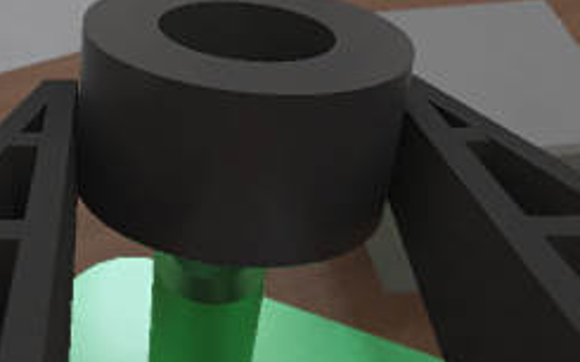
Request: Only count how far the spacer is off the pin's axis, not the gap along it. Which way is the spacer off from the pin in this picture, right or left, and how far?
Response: Right, 0.9 mm
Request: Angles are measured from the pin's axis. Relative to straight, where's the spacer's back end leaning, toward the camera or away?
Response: It's leaning away from the camera.
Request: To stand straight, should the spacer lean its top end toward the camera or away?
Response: toward
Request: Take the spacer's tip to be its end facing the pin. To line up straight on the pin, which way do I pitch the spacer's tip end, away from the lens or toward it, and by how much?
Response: Away from the lens, 18°
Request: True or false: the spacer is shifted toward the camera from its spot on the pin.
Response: True
